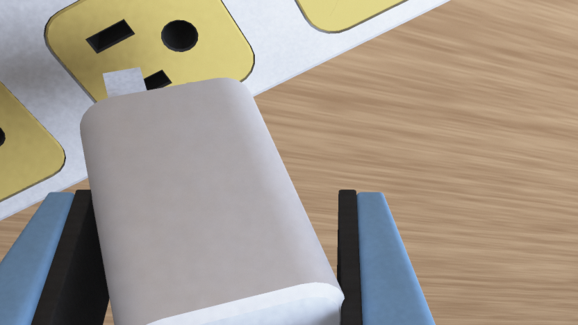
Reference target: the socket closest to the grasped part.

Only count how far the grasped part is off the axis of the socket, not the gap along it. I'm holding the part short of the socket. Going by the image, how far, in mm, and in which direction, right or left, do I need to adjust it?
1 mm, left
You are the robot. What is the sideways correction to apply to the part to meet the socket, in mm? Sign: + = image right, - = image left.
-1 mm
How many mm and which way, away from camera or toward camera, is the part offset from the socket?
1 mm away from the camera.
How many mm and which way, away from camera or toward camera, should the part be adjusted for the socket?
1 mm toward the camera.
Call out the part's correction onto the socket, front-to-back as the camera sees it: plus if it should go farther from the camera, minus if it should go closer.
-1 mm
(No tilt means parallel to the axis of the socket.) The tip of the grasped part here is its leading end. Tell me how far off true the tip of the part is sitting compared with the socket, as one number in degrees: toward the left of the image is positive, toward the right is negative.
9.5°
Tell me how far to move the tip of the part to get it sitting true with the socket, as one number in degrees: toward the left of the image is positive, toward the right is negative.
-9.5°
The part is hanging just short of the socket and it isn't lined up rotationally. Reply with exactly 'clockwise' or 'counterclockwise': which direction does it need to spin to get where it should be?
counterclockwise
